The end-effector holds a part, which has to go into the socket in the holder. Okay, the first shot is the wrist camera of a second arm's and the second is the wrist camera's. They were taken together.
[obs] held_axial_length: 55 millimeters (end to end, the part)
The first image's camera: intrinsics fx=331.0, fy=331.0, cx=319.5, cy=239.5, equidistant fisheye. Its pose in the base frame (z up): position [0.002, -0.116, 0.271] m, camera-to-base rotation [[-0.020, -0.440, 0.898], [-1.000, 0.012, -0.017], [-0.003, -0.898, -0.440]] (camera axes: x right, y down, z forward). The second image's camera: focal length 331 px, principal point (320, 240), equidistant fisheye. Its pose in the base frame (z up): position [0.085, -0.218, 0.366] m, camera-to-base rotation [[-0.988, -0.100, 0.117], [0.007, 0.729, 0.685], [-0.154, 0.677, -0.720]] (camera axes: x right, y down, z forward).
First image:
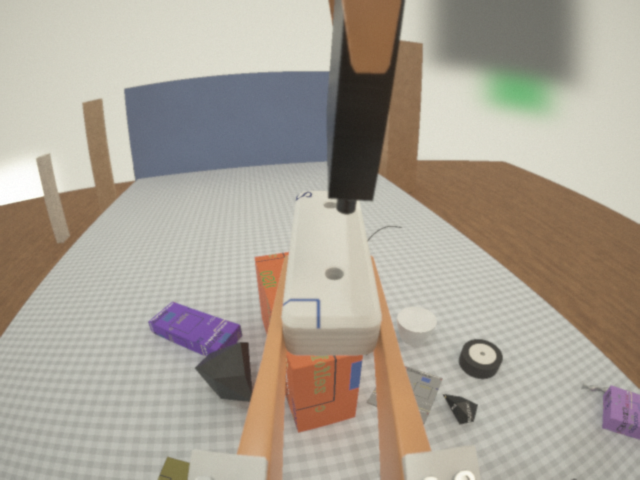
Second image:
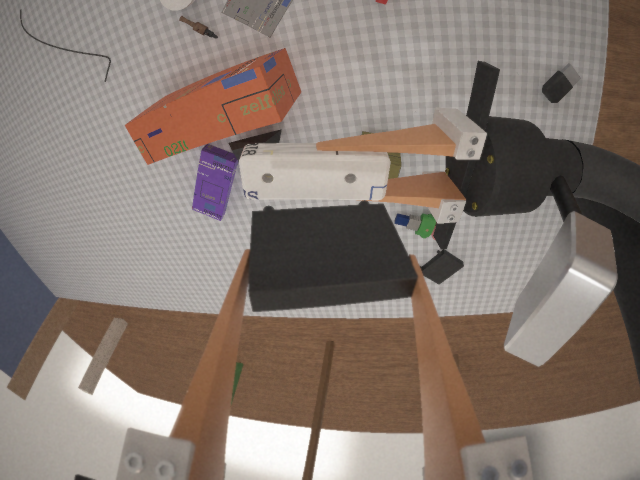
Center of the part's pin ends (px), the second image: (316, 206)
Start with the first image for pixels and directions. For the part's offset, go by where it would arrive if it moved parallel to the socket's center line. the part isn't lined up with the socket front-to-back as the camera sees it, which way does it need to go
back, away from the camera
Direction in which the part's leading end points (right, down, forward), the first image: [-0.06, 0.74, 0.67]
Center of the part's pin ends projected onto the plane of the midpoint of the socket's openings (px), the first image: (339, 239)
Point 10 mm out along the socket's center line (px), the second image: (308, 188)
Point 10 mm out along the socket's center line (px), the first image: (332, 210)
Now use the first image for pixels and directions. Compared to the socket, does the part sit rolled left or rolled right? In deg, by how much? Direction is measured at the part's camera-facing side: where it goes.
0°
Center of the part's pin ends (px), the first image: (341, 168)
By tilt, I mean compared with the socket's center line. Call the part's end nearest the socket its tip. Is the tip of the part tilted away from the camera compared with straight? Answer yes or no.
yes
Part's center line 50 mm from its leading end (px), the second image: (333, 286)
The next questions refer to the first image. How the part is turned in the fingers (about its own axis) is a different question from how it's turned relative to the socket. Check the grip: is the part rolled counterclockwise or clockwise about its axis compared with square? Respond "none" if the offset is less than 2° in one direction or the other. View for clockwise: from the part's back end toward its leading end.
none
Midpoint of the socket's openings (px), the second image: (309, 178)
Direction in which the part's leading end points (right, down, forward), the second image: [-0.13, -0.64, 0.76]
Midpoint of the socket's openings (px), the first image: (332, 233)
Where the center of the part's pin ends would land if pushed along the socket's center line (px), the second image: (316, 174)
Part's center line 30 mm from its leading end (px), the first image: (351, 78)
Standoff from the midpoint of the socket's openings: 0.0282 m
